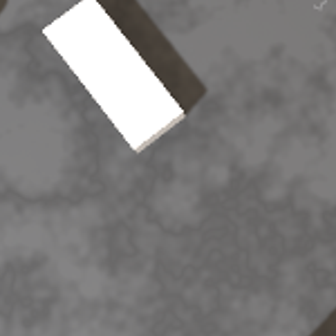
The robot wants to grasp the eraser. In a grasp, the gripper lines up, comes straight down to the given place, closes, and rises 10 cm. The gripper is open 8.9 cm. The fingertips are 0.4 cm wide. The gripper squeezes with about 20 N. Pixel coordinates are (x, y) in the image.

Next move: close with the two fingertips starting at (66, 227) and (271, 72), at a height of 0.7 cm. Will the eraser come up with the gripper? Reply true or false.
false
